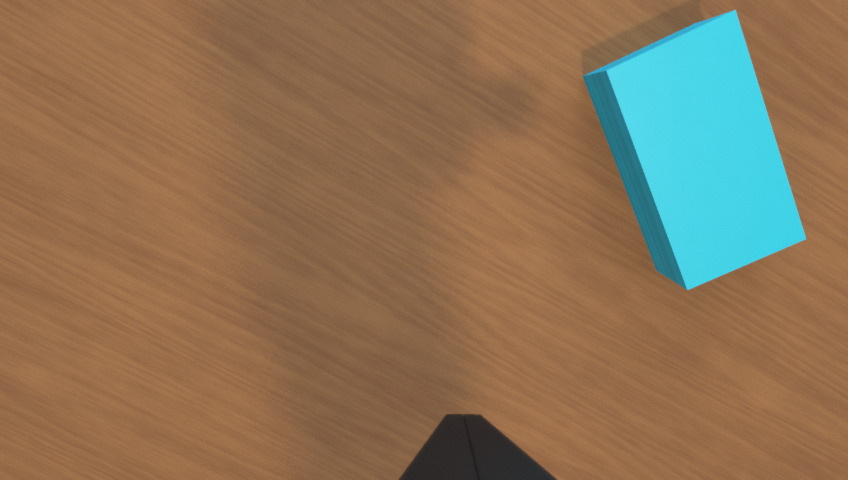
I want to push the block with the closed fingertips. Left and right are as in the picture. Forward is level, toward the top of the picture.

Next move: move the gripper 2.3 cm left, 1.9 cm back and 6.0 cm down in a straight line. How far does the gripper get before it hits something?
All the way
